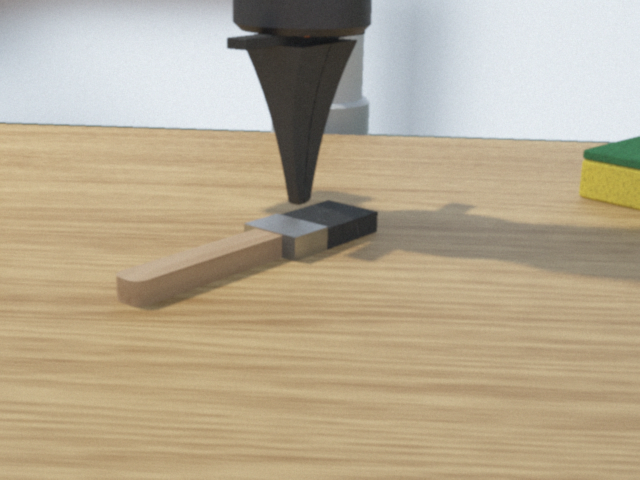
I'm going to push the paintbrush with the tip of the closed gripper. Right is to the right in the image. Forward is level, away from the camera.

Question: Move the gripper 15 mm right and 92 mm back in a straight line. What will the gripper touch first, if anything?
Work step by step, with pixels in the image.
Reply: Path of the gripper's tip: [299, 202] to [325, 251]
Height above the table: 7 mm to 7 mm
After 21 mm, a finger hits the paintbrush at [302, 208].
Answer: The paintbrush
